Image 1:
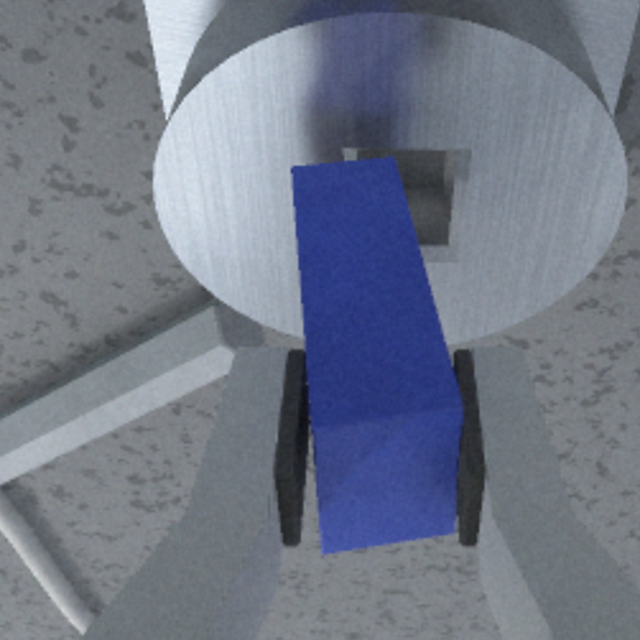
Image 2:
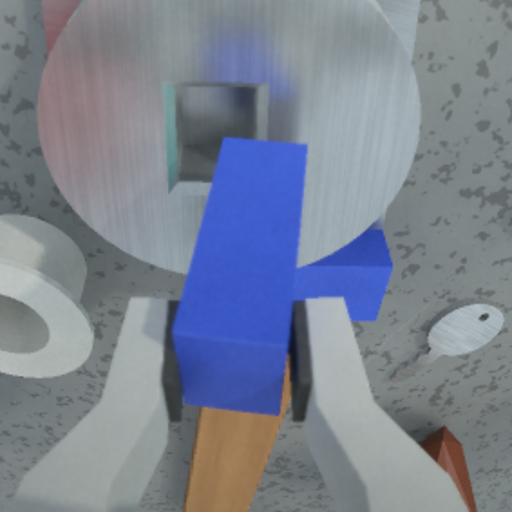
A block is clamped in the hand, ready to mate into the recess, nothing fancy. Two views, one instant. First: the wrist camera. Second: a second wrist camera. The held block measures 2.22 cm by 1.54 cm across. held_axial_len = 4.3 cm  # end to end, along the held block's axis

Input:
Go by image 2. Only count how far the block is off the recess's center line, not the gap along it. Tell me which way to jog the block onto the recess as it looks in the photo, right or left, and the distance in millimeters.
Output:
Left, 10 millimeters
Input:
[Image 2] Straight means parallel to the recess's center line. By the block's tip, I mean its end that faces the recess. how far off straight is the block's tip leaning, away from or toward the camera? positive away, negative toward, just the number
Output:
-6°
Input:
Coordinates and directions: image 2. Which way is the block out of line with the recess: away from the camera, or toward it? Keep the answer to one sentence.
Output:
It is out of line away from the camera.
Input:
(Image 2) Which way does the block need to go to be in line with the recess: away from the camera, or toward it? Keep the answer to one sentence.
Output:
It needs to go toward the camera.
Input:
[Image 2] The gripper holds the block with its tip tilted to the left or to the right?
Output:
The tip is tilted to the right.
